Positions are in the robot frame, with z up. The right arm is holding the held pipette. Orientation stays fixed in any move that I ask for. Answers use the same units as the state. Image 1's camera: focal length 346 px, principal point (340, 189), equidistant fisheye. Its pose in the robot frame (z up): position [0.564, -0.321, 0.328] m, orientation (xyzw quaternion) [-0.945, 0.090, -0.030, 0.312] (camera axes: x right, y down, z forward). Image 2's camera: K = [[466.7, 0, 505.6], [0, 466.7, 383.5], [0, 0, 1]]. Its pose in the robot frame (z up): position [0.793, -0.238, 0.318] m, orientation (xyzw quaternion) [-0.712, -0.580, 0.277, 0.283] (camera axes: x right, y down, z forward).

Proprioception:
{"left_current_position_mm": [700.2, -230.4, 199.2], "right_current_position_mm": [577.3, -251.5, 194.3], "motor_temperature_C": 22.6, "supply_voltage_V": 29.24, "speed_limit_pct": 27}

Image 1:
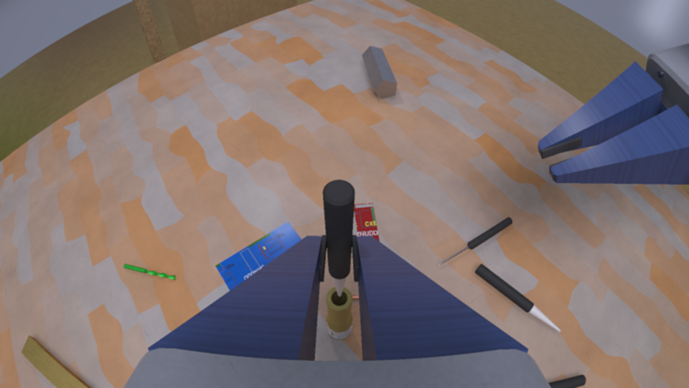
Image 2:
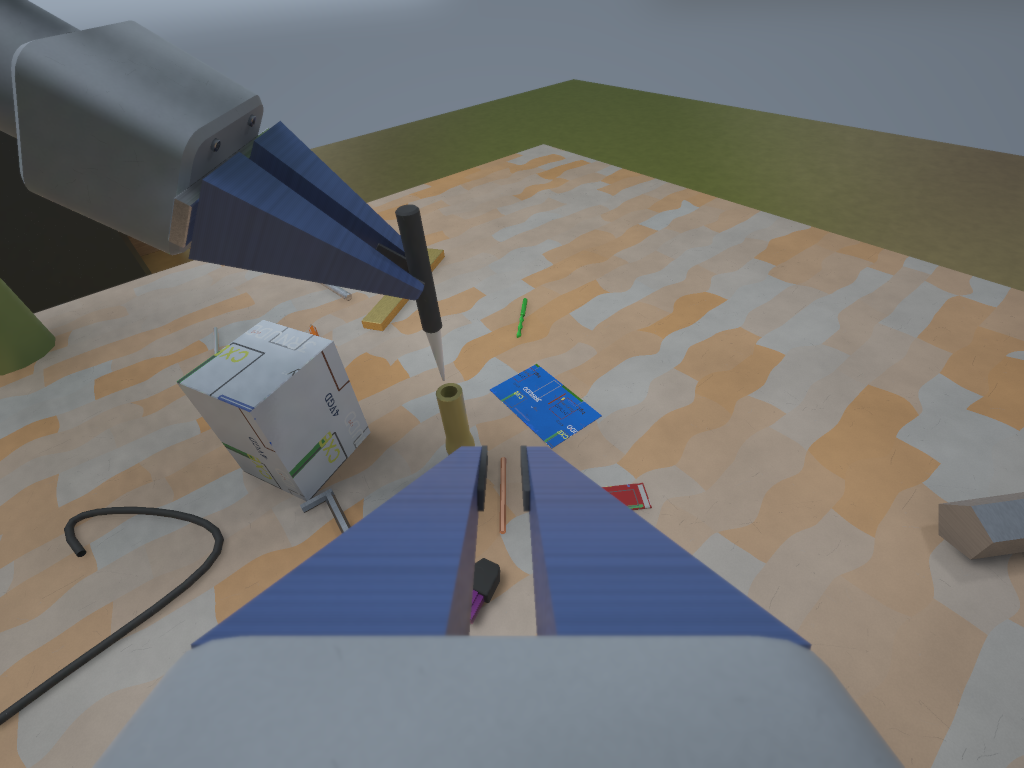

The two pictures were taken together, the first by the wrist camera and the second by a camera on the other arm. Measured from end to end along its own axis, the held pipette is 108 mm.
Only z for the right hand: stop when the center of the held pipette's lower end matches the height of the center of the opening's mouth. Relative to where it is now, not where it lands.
[0.0, 0.0, -10.4]
